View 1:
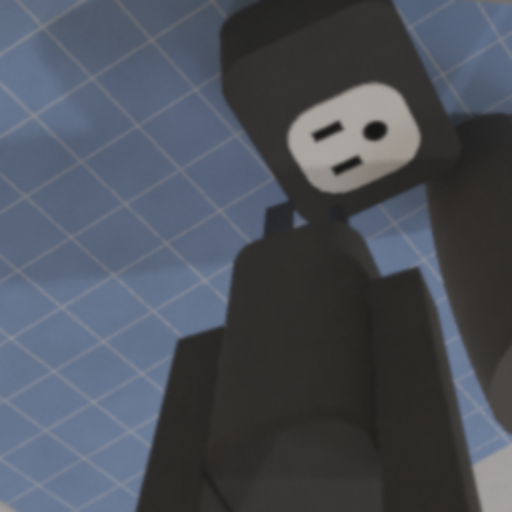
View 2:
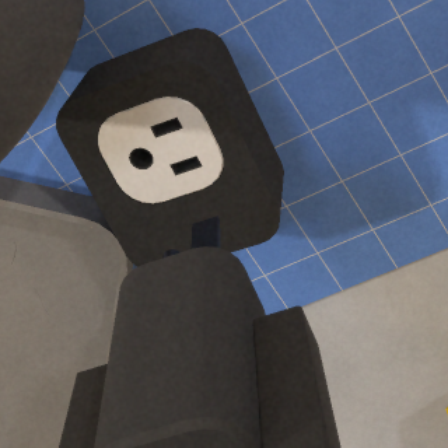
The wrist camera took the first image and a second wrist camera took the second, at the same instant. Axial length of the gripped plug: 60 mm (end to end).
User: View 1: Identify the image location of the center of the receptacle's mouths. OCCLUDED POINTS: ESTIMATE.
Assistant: [355, 140]
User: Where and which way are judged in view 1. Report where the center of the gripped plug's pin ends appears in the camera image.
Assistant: [312, 219]
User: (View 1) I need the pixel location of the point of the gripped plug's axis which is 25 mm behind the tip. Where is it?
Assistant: [311, 309]
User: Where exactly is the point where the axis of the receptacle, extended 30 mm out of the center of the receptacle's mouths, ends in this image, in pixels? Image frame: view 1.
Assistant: [377, 220]
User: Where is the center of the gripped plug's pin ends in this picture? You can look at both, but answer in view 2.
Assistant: [195, 248]
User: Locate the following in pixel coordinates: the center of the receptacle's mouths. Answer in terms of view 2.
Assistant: [159, 152]
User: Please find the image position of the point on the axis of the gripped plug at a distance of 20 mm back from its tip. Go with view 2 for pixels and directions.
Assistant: [193, 311]
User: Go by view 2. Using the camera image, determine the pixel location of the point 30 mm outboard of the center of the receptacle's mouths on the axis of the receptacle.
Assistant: [134, 216]
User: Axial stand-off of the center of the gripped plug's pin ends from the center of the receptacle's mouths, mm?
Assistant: 33 mm
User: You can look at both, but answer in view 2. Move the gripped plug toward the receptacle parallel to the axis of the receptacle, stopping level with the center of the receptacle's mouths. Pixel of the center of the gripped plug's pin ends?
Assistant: [214, 172]
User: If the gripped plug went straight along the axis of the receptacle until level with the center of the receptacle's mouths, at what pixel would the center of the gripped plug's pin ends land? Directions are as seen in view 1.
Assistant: [296, 129]
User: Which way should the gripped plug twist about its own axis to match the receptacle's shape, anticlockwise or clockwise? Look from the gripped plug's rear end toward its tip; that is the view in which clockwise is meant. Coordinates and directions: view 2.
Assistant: Anticlockwise
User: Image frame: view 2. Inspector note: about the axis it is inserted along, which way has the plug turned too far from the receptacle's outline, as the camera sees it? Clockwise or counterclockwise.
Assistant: clockwise
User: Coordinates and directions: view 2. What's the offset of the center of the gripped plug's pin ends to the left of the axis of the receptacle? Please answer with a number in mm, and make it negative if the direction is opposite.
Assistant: -16
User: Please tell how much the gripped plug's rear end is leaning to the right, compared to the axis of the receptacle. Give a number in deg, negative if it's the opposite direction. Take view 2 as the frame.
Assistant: 8
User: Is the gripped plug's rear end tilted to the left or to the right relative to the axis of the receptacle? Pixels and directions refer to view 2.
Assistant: Right
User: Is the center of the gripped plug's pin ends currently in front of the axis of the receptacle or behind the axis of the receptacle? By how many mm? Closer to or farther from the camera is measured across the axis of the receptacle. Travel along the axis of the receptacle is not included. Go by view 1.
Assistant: 8 mm in front
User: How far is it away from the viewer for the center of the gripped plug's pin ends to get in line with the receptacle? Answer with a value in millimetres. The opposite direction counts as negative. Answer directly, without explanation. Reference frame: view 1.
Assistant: 8
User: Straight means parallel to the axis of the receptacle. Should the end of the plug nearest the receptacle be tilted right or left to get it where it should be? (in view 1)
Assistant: left
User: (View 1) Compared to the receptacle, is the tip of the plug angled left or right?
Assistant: Right.
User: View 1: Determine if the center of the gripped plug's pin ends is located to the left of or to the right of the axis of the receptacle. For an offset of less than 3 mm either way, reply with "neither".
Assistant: Left
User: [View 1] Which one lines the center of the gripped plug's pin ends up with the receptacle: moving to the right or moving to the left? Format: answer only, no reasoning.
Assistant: Right
